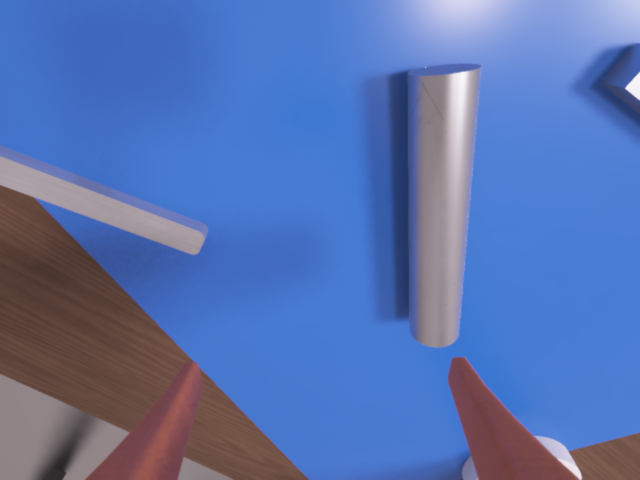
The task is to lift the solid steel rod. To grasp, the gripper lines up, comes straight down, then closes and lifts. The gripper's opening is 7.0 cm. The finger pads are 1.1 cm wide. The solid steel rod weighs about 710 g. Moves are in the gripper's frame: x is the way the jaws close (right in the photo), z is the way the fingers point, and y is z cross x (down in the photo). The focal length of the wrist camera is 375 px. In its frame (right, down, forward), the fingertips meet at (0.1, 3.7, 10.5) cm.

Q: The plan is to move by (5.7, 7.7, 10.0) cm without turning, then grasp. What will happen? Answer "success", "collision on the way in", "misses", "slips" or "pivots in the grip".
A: pivots in the grip

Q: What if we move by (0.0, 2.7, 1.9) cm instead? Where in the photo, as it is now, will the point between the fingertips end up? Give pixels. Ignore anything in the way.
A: (324, 380)

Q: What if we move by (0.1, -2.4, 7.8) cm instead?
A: (322, 185)

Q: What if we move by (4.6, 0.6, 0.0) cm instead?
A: (483, 380)

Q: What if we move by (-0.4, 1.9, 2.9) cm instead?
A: (312, 343)
